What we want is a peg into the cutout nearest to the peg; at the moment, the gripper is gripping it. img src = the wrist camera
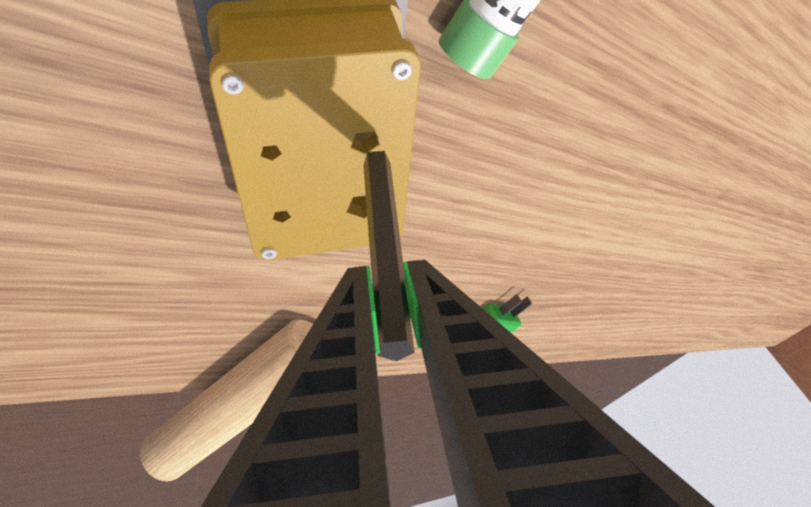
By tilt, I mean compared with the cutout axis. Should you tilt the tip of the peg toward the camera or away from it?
toward
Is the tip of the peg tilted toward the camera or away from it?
away
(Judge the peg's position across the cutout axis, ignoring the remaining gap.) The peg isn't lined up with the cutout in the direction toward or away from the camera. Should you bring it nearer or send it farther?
Nearer
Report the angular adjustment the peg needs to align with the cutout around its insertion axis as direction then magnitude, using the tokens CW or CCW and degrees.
CW 4
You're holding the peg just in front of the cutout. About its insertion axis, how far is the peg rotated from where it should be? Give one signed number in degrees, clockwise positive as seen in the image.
-4°
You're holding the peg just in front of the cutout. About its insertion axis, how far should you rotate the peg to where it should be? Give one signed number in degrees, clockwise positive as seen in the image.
+4°
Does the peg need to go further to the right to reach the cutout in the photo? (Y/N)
N
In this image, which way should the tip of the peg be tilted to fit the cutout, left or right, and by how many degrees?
Left, 6 degrees
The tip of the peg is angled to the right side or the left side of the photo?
It is angled to the right side.
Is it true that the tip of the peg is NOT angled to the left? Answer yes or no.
yes
